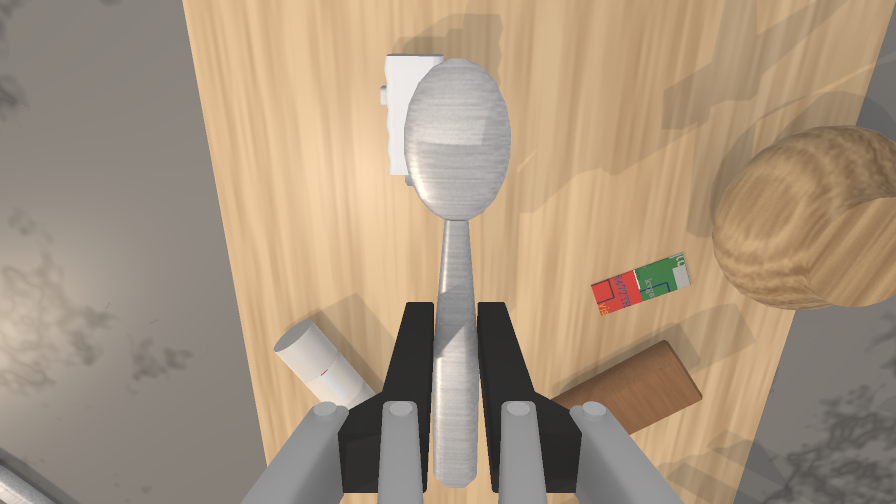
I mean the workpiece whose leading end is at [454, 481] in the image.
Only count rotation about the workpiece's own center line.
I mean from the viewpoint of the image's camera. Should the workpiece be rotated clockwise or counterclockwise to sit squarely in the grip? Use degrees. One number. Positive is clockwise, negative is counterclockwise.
-4.2
